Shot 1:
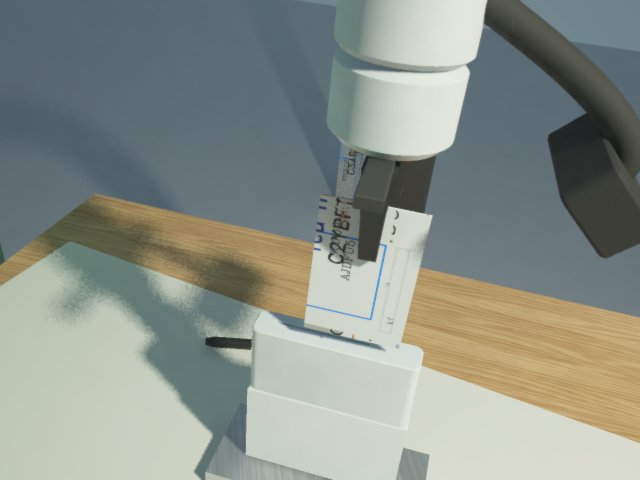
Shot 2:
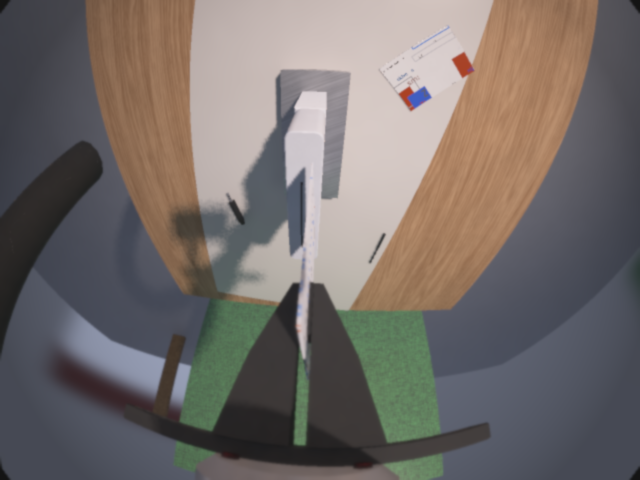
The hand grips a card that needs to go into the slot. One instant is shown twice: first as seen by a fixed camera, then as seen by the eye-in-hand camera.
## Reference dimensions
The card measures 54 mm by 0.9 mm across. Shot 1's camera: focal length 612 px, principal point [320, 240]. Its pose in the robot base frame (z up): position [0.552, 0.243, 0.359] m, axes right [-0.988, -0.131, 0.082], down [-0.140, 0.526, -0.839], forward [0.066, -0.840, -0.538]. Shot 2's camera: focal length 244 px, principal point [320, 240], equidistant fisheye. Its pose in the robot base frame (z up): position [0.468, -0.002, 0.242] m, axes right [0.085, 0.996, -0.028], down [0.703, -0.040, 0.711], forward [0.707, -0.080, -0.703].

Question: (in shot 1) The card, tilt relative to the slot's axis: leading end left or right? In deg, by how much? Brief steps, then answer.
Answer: Leading end at [351, 337]
50 mm back along its center line: [364, 265]
If it were straight, that would be at [361, 263]
The difference has a component of 2.9 px right
At about 1.97 px/mm, that's 2.9 / 1.97 = 1.5 mm
Its back end leans asin(1.5 / 50) = 2° that way, so its leading end points left
Final answer: Left, 2 degrees
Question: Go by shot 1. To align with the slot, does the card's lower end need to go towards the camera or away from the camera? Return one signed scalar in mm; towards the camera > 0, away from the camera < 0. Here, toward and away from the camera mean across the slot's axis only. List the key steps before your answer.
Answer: Shot 1: leading end at [351, 337], slot at [323, 333]
Shot 2: leading end at [313, 206], slot at [301, 218]
Let g be the gap along the axis, d the offset away from shot 1's camera, and s the offset to the right in shot 1
s ≈ 15.8 mm
In shot 1 it looks -0.4 mm out along the axis: 0.75 g + 0.66 d - 0.02 s = -0.4
In shot 2 it looks 5.7 mm across the axis (right is positive): -0.97 d - 0.25 s = 5.7
Solving: g = 8.6 mm, d = -9.9 mm
Final answer: -9.9
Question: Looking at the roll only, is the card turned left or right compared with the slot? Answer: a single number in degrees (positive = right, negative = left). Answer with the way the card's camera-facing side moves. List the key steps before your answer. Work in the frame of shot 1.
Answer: Across its leading end, its midline runs from [306, 327] to [396, 348]
Matched to the slot, that would run from [306, 325] to [396, 349]
So it's rolled about 3° right
Final answer: 3
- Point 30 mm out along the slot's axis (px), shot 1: [328, 292]
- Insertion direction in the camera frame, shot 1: [-0.08, 0.84, 0.54]
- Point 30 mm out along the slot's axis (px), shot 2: [297, 254]
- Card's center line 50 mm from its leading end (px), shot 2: [309, 277]
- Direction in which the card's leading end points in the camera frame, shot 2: [0.02, -0.69, 0.72]
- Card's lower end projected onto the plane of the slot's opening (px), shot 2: [314, 197]
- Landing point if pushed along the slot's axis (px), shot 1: [349, 349]
